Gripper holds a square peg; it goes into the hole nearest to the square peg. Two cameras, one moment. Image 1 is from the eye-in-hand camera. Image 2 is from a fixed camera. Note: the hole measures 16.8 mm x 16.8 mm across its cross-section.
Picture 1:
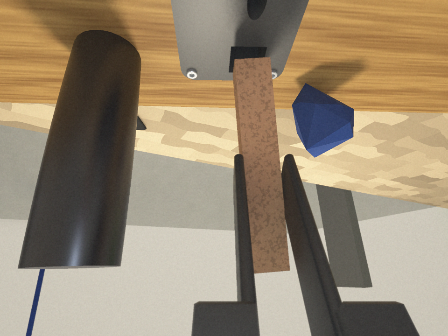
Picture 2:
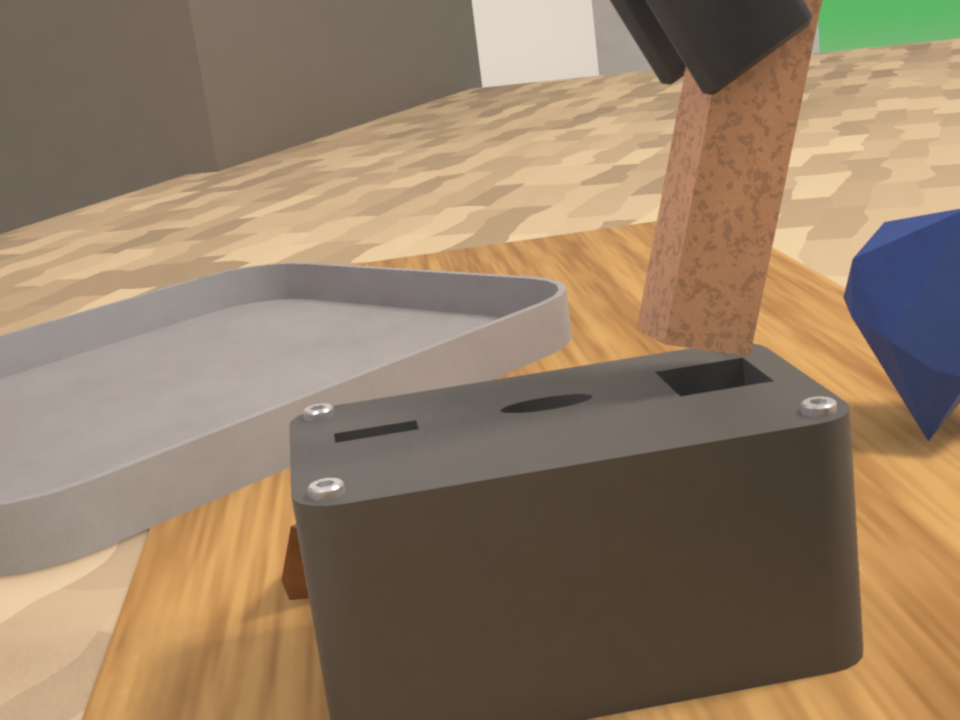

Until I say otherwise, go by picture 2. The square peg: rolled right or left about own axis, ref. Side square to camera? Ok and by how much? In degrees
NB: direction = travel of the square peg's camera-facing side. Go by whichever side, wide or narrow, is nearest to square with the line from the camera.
21.2 degrees right
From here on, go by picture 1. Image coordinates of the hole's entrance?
[246, 60]
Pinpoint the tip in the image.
[250, 66]
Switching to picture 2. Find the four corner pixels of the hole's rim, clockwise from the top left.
[654, 371], [742, 357], [774, 381], [680, 396]
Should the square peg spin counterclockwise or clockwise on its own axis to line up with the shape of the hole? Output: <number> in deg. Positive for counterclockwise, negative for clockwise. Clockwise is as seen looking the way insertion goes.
-2.6
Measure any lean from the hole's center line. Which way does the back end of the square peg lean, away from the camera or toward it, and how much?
Away from the camera, 8.2 degrees.
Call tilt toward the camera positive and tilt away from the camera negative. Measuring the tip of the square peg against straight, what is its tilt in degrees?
+8.2°
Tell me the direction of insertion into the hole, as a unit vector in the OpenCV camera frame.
[0.12, 0.96, 0.26]
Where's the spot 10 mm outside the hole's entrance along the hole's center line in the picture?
[708, 322]
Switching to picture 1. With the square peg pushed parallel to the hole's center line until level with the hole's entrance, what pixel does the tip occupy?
[249, 55]
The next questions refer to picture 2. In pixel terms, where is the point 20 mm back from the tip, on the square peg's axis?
[713, 230]
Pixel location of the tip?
[692, 342]
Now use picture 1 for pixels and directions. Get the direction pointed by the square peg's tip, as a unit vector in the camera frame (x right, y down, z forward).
[-0.08, -0.99, 0.07]
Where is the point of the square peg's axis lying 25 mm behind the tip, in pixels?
[254, 118]
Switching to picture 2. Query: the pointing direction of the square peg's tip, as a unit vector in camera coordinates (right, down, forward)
[-0.16, 0.97, 0.16]
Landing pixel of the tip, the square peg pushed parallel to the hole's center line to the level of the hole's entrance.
[695, 377]
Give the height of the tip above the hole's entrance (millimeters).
7
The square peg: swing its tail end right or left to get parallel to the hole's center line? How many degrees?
15.6 degrees left
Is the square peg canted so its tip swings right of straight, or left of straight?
Left
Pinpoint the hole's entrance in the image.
[712, 376]
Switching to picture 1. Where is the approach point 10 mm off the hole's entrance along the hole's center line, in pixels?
[248, 76]
